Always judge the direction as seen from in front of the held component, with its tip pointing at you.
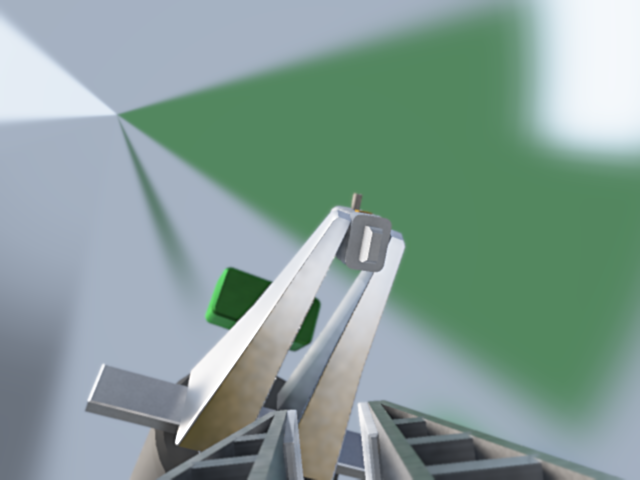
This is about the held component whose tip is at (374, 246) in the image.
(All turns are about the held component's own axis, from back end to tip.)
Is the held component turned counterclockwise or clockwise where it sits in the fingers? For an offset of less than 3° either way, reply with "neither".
counterclockwise
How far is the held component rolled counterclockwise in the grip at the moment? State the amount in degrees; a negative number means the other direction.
10.7
